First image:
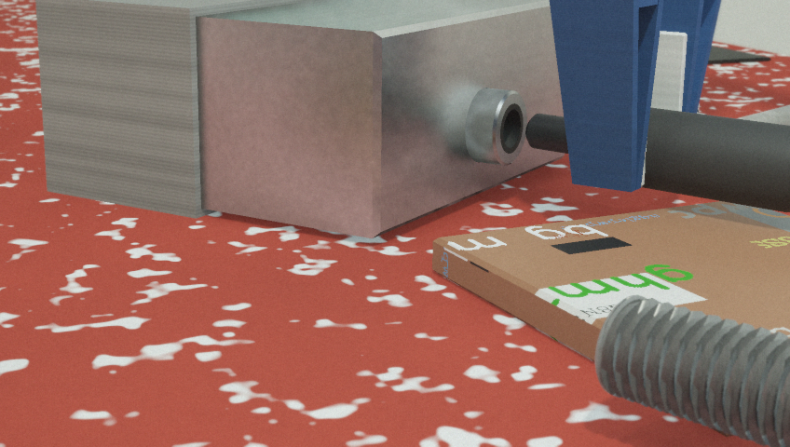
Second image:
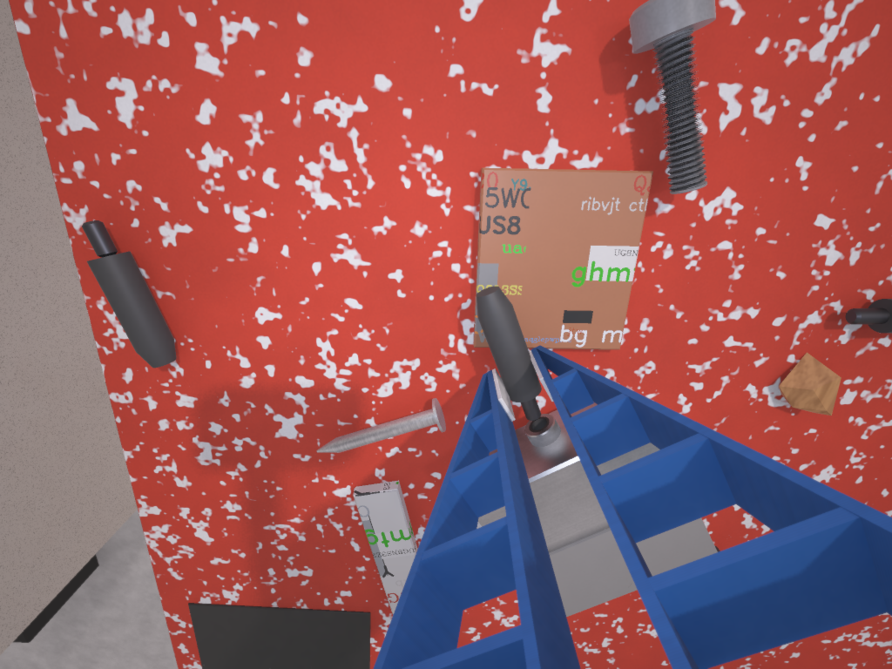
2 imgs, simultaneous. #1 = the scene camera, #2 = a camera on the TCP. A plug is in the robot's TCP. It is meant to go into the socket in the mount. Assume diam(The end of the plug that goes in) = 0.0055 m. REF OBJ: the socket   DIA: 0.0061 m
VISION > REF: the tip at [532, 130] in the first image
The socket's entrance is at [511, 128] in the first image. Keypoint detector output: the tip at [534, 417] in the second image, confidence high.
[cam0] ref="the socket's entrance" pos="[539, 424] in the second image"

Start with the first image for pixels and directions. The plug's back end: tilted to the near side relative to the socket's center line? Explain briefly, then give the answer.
If it were straight, the plug would be seen about 65° from end-on
It's seen about 56° from end-on
Its back end leans 65 - 56 = 9° to the near side, so its tip points to the far side
Answer: yes

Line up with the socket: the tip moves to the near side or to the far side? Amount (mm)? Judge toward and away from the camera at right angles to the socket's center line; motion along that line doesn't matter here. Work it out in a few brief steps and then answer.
The first image: tip at [532, 130], socket at [511, 128]
The second image: tip at [534, 417], socket at [539, 424]
Let g be the gap along the axis, d the offset away from the first image's camera, and s the offset downward in the first image
s ≈ -0.1 mm
In the first image it looks 3.3 mm out along the axis: 0.9 g + 0.43 d = 3.3
In the second image it looks -0.2 mm across the axis (right is positive): -0.95 d + 0.31 s = -0.2
Solving: g = 3.6 mm, d = 0.2 mm
Answer: near side, 0.2 mm

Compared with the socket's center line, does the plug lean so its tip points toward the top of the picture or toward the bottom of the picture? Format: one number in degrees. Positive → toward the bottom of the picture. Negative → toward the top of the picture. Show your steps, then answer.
Tip at [532, 130]
30 mm back along its center line: [707, 156]
If it were straight, that would be at [720, 152]
The difference has a component of 5.5 px toward the bottom of the picture
At about 7.0 px/mm, that's 5.5 / 7.0 = 0.8 mm
Its back end leans asin(0.8 / 30) = 2° that way, so its tip points toward the top of the picture
Answer: -2
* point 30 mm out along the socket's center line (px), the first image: [696, 150]
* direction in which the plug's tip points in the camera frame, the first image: [-0.76, -0.17, 0.63]
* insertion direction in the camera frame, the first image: [-0.85, -0.14, 0.50]
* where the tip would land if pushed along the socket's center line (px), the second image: [538, 424]
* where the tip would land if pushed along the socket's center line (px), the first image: [512, 127]
